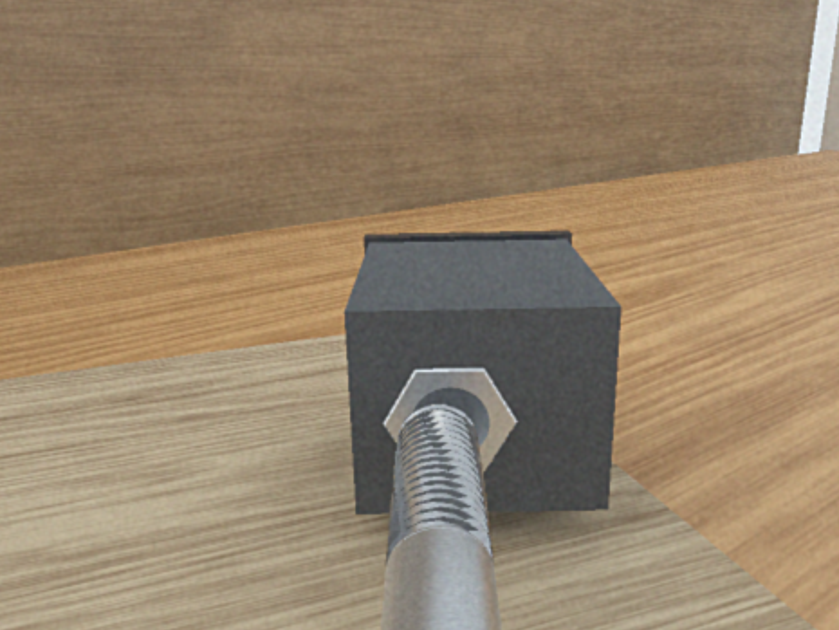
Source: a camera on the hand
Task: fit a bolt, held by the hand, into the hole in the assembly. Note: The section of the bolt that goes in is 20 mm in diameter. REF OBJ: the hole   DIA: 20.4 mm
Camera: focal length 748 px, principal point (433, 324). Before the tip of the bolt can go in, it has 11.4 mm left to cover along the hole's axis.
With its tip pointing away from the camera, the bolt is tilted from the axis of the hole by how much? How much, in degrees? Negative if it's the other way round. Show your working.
Tip at (437, 439)
50 mm back along its center line: (440, 568)
If it were straight, that would be at (440, 568)
The difference has a component of 0.0 px away from the camera
At about 4.7 px/mm, that's 0.0 / 4.7 = 0.0 mm
Its rear end leans asin(0.0 / 50) = 0° that way
Final answer: 0
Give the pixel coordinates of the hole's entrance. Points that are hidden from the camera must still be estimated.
(450, 423)
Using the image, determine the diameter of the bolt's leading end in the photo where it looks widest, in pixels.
74
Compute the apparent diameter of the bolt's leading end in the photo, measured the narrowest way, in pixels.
66
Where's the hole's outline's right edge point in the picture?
(489, 422)
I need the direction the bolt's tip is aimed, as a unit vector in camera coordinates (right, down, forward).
[0.00, -0.32, 0.95]
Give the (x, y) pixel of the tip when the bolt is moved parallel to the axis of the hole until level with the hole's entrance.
(437, 419)
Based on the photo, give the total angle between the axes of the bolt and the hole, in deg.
0
